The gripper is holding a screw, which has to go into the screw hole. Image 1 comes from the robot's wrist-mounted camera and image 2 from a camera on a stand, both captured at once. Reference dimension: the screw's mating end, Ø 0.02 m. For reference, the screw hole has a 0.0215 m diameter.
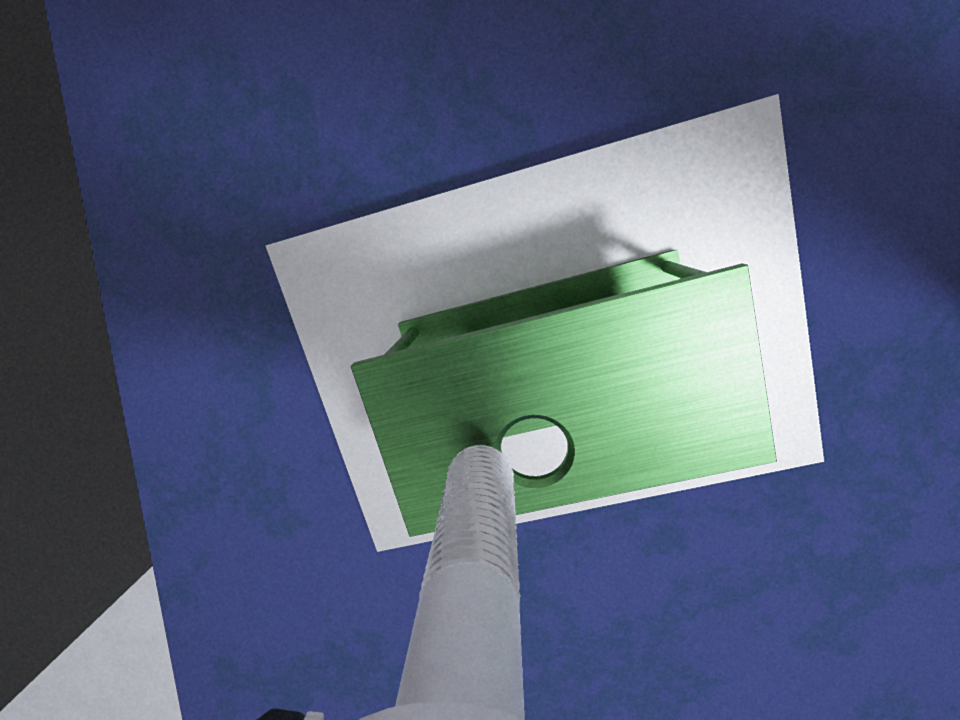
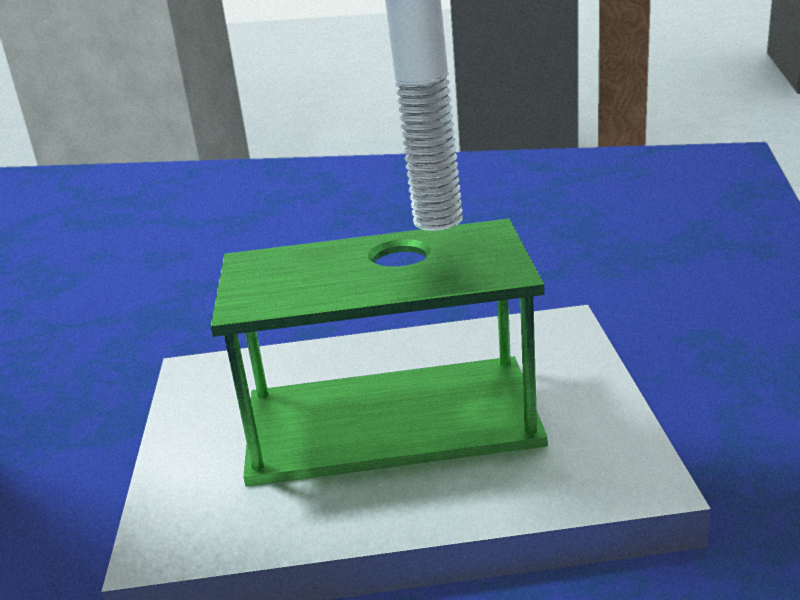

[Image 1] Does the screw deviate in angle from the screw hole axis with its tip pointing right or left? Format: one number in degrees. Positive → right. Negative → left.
-2
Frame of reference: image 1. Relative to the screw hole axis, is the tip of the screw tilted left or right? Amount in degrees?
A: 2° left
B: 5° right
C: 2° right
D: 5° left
A
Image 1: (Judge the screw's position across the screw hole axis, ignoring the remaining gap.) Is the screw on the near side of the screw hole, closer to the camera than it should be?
No
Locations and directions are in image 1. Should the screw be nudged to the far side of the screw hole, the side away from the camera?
No
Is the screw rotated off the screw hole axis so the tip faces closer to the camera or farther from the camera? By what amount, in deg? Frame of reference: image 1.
farther, 2°
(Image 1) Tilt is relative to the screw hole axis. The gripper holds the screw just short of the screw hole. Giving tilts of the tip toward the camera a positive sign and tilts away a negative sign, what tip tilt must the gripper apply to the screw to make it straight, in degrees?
+2°
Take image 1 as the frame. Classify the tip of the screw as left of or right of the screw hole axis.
left
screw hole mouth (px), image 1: [534, 452]
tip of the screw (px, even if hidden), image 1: [480, 474]
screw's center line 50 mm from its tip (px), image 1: [471, 580]
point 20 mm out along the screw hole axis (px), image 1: [536, 482]
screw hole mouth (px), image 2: [399, 252]
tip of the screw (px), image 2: [438, 220]
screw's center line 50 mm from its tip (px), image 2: [424, 96]
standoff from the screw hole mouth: 12.5 mm
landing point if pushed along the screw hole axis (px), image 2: [440, 250]
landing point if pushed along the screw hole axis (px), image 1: [483, 456]
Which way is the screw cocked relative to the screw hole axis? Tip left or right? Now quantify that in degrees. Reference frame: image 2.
right, 2°
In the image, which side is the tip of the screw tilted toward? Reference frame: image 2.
Right
